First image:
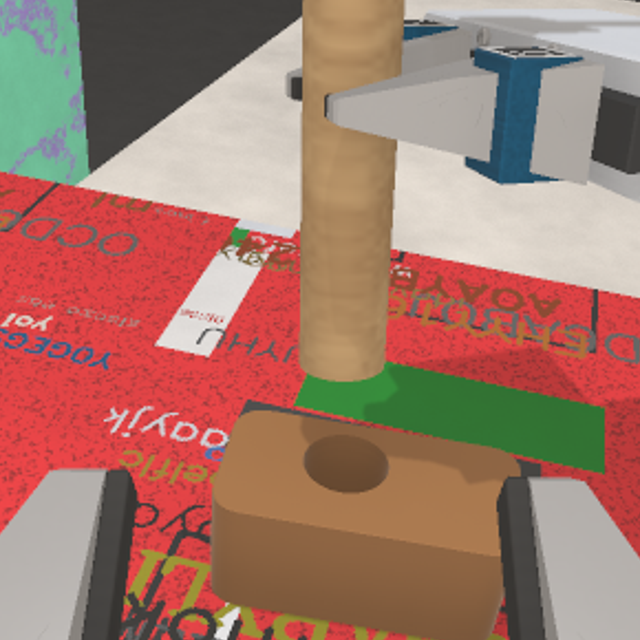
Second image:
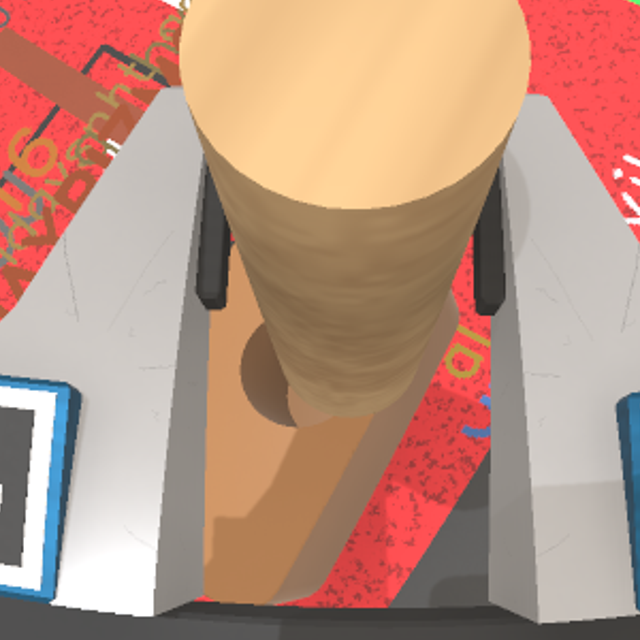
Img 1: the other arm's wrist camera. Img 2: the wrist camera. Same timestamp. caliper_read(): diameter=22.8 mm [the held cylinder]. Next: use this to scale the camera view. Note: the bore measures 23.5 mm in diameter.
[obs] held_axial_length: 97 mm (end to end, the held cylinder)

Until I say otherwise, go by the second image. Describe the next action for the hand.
Swing the held cylinder's rear end 12.0 deg to the left, pivoting on its tip. Shift the held cylinder 1.46 cm to the left and 0.16 cm toward the top of the picture. Then slide it straight in.

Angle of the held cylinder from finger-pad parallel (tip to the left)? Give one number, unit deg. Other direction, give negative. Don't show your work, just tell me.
0.0
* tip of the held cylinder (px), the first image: (341, 362)
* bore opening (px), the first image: (346, 463)
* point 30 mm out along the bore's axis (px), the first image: (358, 375)
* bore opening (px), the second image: (298, 367)
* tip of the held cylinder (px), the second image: (349, 349)
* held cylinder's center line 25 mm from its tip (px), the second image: (350, 313)
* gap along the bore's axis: 2.30 cm
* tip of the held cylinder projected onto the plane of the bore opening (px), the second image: (375, 373)
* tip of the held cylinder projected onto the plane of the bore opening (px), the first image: (333, 428)
